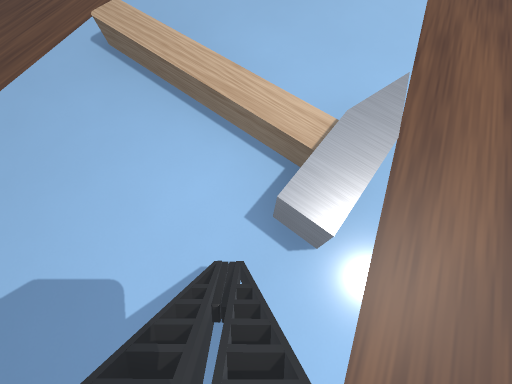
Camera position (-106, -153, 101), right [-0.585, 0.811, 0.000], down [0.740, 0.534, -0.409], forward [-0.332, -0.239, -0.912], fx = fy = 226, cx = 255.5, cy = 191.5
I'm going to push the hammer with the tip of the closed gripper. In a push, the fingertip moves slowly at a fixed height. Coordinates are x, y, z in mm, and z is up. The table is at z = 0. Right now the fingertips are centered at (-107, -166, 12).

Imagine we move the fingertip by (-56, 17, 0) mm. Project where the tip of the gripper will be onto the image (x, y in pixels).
(339, 183)

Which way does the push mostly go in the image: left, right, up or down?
right

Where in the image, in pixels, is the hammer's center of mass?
(325, 150)

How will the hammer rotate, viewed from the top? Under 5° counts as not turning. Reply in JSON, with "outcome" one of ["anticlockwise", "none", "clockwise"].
{"outcome": "anticlockwise"}
